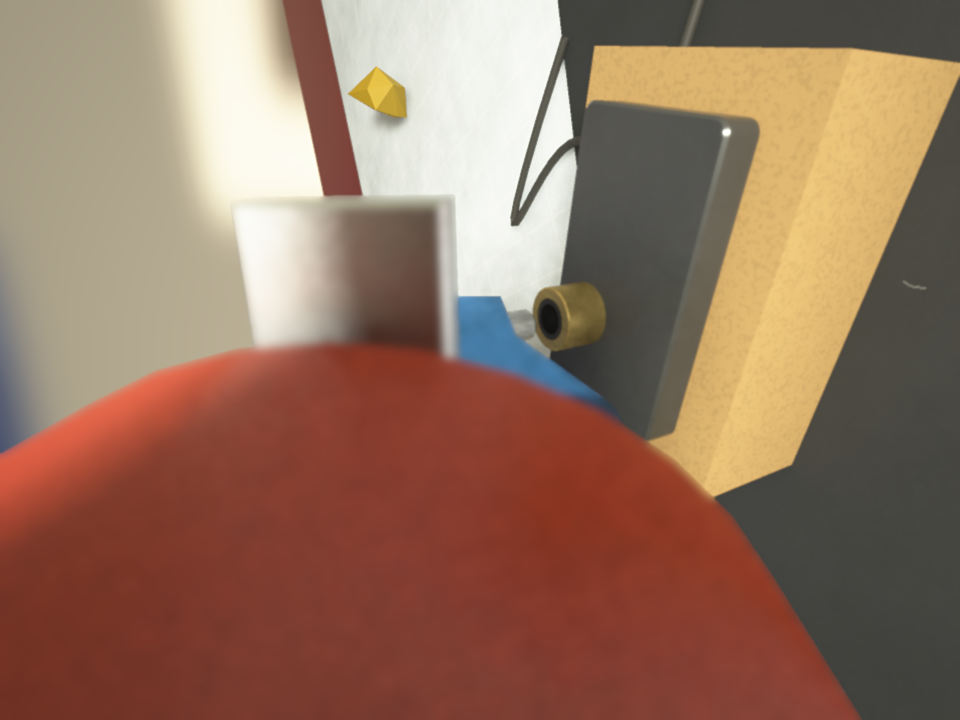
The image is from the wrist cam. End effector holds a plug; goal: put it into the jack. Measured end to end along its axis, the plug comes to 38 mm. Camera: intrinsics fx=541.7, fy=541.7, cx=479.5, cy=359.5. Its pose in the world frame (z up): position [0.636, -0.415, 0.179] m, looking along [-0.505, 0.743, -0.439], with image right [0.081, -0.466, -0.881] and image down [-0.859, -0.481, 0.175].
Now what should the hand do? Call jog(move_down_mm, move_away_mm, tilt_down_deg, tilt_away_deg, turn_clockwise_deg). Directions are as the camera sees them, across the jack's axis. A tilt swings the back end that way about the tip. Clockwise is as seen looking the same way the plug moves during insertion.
jog(-0.5, 1.9, 0, 0, 0)

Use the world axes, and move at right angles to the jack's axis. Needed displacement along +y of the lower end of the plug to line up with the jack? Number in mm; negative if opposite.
2

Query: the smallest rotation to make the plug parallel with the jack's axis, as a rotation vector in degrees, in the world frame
[0, 0, 0]

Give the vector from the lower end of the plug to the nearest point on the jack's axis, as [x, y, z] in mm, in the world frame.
[-0.6, 1.9, 0.0]
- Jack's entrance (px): [549, 319]
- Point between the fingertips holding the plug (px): [474, 328]
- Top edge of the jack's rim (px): [546, 303]
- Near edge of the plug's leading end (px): [536, 323]
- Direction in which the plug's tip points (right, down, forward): [0.88, -0.17, 0.44]
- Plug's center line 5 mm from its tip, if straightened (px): [517, 326]
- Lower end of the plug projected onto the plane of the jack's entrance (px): [552, 320]
